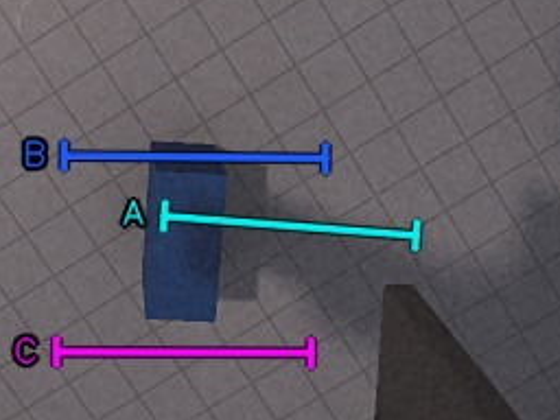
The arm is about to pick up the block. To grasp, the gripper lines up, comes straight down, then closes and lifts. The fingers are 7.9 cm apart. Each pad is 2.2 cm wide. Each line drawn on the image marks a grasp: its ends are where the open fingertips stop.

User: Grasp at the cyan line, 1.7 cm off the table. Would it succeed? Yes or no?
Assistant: No
